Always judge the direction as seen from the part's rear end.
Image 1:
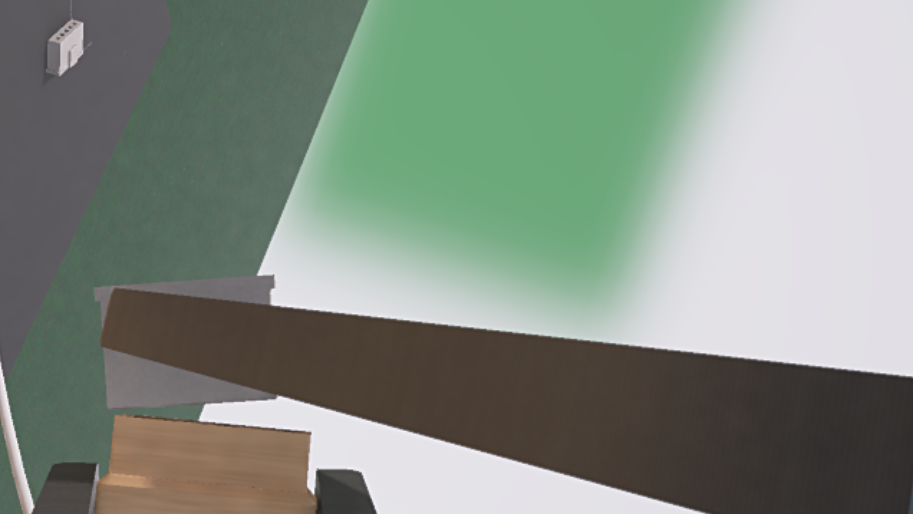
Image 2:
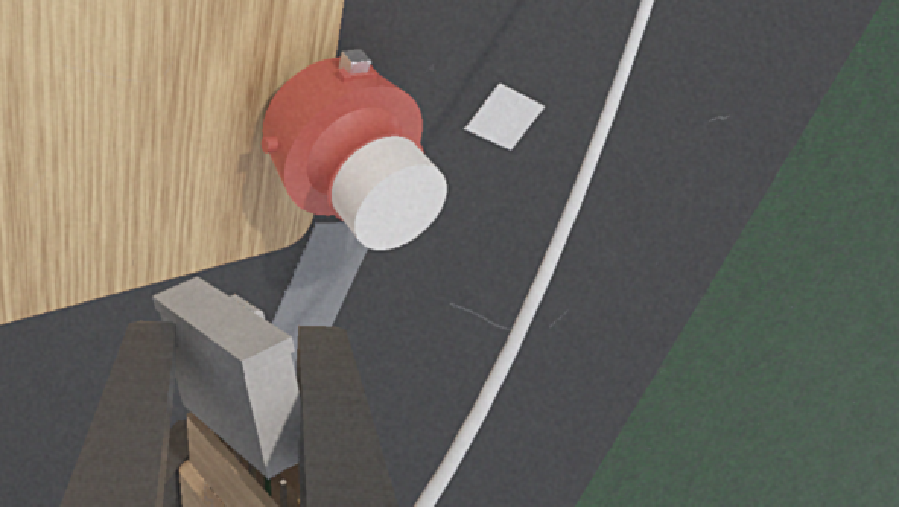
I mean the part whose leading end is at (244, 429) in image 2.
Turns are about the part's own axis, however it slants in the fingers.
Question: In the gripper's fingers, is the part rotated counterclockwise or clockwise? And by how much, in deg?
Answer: counterclockwise, 31°
